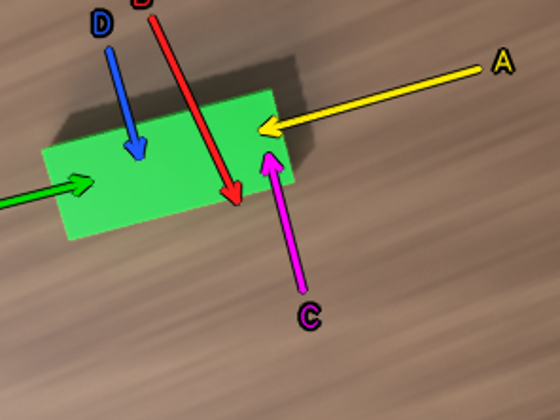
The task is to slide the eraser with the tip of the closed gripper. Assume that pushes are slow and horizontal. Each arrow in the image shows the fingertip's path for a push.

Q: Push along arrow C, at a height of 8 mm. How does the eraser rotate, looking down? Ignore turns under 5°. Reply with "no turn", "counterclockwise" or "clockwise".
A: counterclockwise
